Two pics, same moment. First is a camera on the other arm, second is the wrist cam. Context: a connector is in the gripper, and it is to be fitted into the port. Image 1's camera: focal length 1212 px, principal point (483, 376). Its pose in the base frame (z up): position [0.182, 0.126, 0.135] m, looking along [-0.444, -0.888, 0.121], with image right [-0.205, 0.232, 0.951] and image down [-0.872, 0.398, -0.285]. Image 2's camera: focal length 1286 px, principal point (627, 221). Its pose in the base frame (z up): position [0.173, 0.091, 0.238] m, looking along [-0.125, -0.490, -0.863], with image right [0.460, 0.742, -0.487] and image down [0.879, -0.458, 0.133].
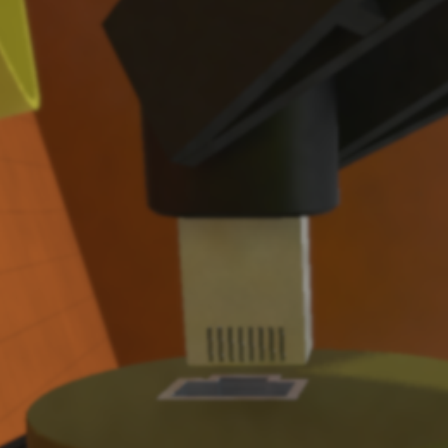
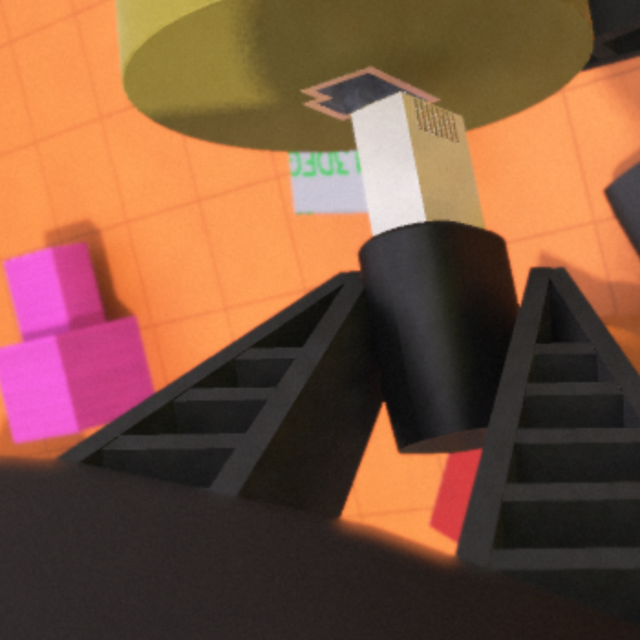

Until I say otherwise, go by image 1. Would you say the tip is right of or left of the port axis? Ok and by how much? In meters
Right, 0.002 m

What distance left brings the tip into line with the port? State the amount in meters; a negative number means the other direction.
+0.002
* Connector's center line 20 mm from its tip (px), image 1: (241, 158)
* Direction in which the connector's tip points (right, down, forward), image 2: [-0.22, -0.94, 0.27]
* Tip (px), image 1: (251, 357)
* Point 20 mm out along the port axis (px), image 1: (227, 201)
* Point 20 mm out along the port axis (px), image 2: (394, 265)
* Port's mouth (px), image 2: (372, 95)
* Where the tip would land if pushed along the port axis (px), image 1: (253, 402)
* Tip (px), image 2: (407, 113)

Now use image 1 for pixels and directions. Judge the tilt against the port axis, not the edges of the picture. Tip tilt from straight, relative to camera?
4° away from the camera.

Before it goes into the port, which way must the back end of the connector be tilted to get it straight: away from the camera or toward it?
The back end must be tilted 4° away from the camera.

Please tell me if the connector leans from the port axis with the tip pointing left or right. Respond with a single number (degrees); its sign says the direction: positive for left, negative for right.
-1
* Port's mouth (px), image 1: (235, 389)
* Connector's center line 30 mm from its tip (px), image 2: (459, 380)
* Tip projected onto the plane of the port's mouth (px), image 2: (402, 73)

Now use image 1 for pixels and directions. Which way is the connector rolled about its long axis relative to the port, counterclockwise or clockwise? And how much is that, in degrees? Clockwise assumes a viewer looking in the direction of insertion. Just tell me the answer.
Counterclockwise, 3°

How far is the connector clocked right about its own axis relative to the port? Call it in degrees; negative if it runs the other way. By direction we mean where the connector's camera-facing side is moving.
+3

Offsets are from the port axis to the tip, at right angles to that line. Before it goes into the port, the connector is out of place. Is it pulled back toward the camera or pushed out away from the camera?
Pulled back

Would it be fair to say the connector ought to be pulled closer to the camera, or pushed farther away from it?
pushed

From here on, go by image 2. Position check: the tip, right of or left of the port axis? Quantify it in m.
Right, 0.004 m

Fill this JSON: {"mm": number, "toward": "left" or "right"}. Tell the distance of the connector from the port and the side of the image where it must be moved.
{"mm": 4, "toward": "left"}
